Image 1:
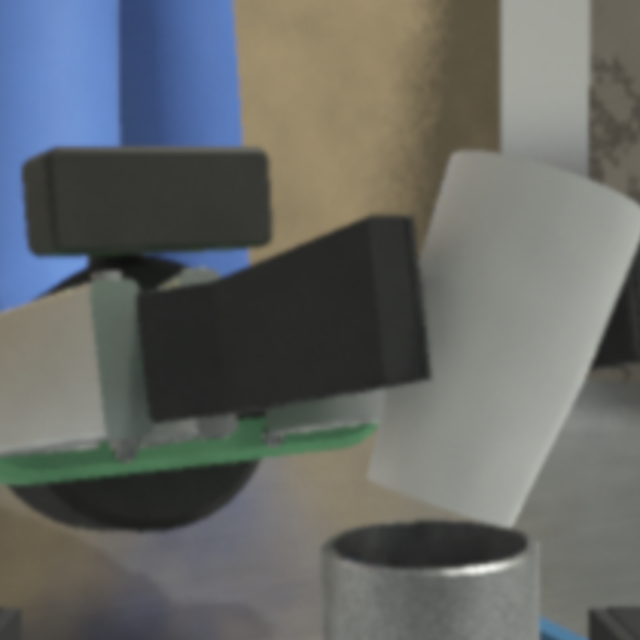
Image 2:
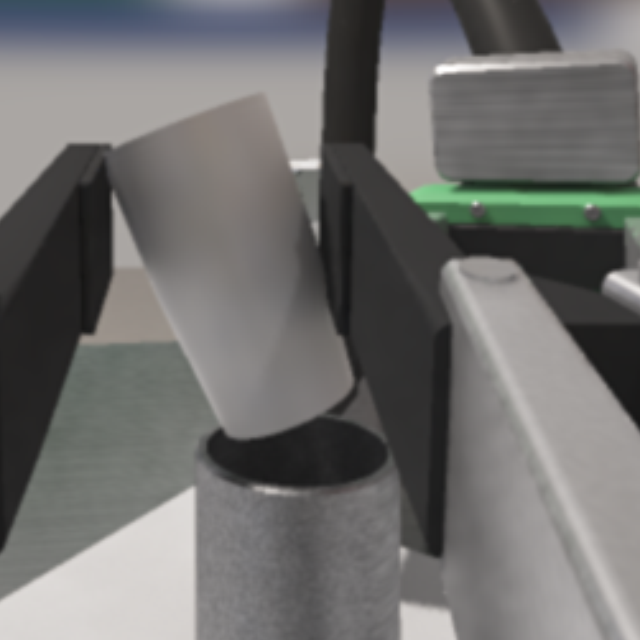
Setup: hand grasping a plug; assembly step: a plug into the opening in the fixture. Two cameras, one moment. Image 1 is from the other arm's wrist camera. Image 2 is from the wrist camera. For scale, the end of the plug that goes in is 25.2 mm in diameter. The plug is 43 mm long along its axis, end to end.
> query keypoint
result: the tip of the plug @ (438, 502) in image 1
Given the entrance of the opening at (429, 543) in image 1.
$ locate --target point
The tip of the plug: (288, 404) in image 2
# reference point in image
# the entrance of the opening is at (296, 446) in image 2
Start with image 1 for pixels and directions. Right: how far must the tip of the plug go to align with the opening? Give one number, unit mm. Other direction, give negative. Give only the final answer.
-1
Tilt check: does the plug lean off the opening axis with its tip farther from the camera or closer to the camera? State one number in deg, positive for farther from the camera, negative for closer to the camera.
-8.5
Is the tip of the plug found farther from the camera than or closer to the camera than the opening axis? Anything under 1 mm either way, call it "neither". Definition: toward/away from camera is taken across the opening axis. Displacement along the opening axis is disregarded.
neither
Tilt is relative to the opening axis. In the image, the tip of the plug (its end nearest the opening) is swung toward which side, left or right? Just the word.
left
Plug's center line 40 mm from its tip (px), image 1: (539, 213)
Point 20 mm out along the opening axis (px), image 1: (427, 395)
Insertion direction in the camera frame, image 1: [0.03, 0.98, 0.20]
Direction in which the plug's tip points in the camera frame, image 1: [-0.32, 0.94, 0.08]
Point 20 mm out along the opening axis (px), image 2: (295, 305)
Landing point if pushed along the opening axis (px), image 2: (289, 444)
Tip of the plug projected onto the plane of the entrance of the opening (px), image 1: (439, 543)
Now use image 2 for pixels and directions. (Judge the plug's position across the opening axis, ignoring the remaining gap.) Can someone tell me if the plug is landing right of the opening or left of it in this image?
It's landing left of it.
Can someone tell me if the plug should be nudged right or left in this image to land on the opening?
It should be nudged right.
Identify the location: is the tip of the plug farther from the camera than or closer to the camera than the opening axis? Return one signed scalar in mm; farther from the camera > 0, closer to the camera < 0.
1
